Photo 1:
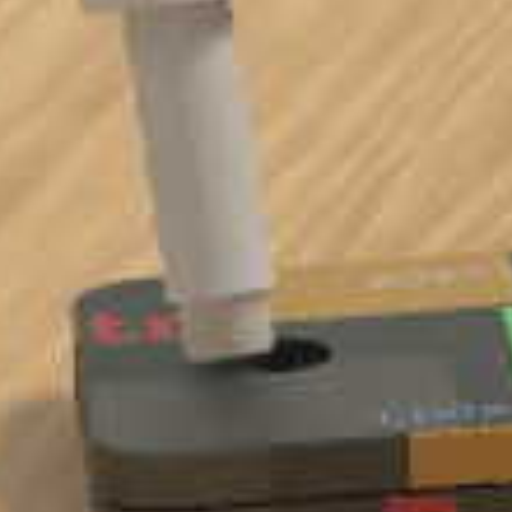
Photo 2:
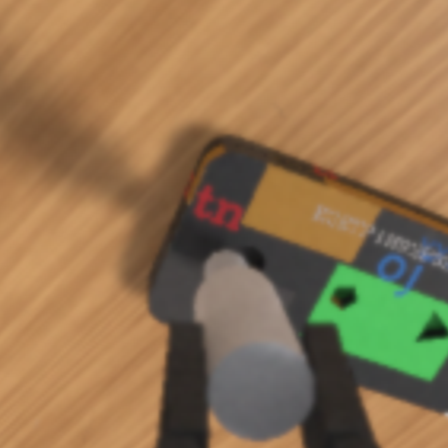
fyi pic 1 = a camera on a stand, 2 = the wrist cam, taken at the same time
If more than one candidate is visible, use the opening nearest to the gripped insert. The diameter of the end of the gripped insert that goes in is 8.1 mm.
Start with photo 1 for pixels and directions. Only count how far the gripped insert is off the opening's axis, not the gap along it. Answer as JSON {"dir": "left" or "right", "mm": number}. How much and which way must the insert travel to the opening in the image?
{"dir": "right", "mm": 4.6}

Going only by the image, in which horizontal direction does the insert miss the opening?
Leftward

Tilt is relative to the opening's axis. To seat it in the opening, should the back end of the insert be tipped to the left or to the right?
right

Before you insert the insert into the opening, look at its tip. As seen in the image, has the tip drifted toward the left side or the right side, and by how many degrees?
The right side, 5 degrees

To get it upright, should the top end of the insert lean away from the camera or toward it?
toward

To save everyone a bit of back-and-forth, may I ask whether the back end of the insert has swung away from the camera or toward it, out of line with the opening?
Away

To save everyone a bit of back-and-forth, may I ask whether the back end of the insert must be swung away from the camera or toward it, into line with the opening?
Toward

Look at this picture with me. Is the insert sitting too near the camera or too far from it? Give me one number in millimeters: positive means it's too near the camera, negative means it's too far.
+2.3 mm

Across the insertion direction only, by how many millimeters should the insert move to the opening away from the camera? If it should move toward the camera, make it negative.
+2.3 mm

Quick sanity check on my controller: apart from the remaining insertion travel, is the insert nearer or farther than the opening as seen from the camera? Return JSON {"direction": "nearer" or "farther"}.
{"direction": "nearer"}
